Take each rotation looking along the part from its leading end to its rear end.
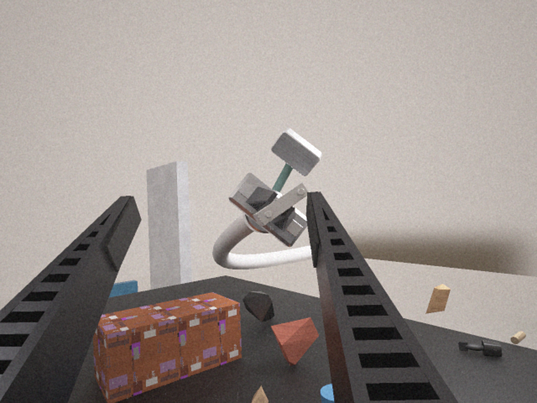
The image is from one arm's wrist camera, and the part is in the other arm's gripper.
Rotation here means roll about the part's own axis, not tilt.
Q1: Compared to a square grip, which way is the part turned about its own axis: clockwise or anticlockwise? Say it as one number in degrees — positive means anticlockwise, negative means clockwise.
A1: -17
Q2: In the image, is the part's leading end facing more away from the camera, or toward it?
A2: Toward
